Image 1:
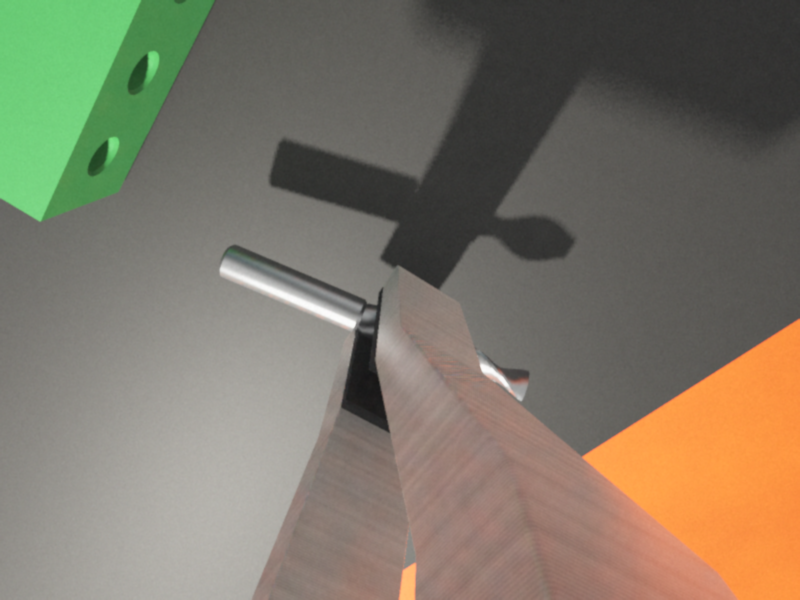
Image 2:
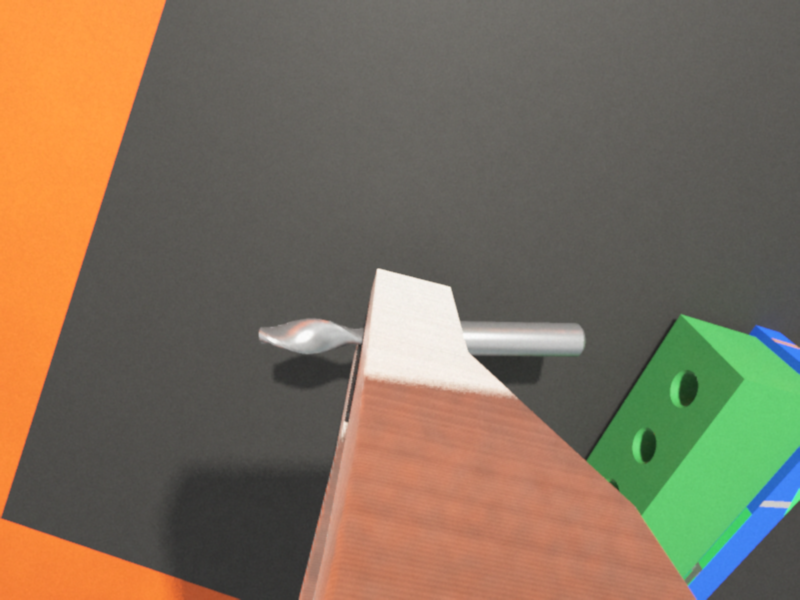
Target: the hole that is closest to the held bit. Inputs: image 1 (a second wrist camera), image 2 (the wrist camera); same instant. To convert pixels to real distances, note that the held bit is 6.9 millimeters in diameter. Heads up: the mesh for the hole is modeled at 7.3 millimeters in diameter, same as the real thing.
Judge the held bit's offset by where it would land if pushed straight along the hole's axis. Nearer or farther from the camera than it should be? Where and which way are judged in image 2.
nearer
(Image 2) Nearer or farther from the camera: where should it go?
farther
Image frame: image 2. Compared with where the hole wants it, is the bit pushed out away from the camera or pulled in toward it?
Pulled in
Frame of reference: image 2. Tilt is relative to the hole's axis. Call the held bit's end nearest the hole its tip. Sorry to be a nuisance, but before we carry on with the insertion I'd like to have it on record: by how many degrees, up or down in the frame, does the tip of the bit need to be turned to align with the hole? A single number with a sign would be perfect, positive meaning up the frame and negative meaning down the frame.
-14°
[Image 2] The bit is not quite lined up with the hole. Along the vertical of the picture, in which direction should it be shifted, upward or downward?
Downward
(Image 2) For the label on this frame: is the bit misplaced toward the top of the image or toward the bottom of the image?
Top
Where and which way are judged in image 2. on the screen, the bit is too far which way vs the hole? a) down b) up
b
